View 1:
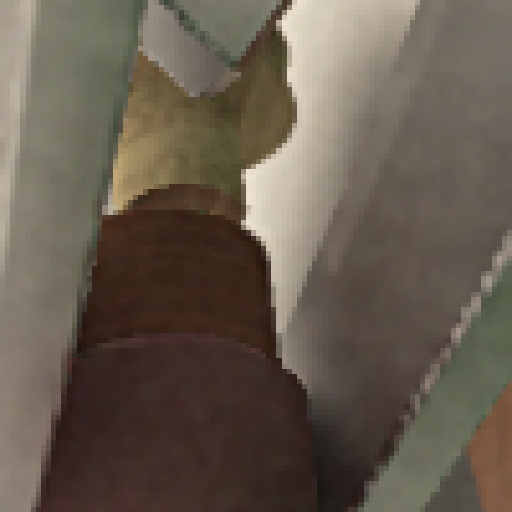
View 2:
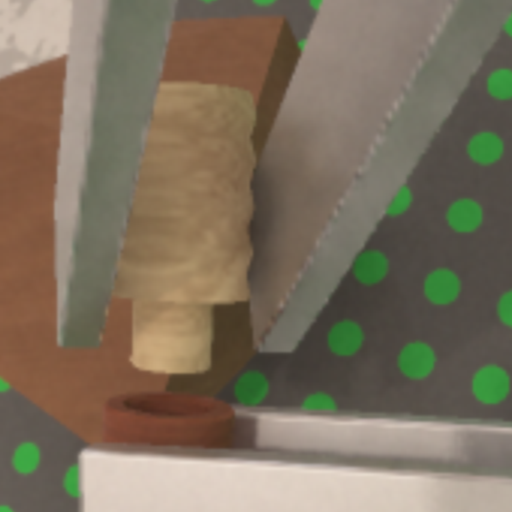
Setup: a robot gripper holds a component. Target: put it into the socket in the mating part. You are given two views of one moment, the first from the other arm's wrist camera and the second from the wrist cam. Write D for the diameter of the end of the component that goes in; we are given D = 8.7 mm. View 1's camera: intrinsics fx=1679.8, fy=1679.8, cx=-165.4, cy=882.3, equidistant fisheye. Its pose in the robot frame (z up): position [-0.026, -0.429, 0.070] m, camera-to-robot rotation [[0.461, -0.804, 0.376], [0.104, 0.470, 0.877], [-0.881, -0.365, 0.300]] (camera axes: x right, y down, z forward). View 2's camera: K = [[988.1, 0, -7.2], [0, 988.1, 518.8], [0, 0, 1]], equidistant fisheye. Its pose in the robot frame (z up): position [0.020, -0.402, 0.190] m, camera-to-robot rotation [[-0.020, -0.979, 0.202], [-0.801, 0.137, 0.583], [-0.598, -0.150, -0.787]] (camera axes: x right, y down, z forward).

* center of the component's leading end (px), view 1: (181,218)
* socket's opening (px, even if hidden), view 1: (157,263)
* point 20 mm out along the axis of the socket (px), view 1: (135,22)
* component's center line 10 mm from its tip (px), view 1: (170,97)
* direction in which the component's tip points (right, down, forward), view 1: [-0.01, 0.99, -0.16]
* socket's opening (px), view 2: (169,404)
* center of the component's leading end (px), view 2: (170,366)
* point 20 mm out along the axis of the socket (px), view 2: (175,220)
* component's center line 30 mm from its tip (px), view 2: (177,92)
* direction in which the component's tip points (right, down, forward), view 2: [0.00, 0.95, 0.33]
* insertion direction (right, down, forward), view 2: [0.00, 0.94, 0.33]
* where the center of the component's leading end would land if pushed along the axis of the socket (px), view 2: (169,400)
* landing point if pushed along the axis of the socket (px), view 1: (186,268)

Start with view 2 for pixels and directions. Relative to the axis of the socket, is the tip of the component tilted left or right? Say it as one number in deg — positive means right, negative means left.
0

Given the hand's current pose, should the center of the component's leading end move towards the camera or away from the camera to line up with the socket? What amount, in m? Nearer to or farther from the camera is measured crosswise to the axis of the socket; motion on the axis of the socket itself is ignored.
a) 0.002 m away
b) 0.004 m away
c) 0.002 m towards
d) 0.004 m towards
c

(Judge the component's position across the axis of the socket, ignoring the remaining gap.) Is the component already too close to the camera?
No

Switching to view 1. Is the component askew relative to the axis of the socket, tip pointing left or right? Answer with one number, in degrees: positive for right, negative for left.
0

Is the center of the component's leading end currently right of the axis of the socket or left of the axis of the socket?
right

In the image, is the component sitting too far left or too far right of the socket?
Right
